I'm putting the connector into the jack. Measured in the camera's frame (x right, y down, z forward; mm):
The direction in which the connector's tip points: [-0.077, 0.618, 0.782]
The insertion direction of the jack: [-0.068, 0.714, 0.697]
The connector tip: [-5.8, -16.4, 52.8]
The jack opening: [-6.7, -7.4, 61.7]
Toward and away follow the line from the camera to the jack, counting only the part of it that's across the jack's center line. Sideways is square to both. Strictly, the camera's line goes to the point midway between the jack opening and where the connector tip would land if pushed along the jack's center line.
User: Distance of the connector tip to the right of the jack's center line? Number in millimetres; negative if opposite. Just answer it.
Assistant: 0.0
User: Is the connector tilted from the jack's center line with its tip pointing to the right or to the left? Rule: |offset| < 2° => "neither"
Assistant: neither
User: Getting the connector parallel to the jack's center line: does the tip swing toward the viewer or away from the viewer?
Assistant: toward
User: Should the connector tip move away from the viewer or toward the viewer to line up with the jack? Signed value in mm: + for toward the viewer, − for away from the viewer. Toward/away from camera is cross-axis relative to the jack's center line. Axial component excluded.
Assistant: 0.0
